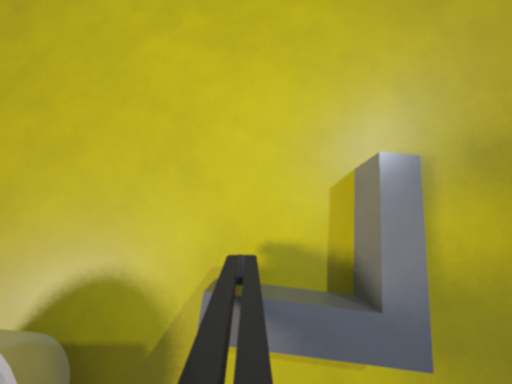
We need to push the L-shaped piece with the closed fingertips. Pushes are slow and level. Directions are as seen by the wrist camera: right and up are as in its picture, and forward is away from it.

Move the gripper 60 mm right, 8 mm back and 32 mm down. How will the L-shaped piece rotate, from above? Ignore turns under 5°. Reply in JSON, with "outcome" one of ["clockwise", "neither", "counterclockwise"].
{"outcome": "counterclockwise"}

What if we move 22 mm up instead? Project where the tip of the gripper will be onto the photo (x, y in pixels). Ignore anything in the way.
[242, 221]

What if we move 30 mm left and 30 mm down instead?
[191, 308]

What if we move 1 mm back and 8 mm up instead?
[242, 245]

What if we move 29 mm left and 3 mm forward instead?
[194, 256]

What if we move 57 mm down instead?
[242, 354]
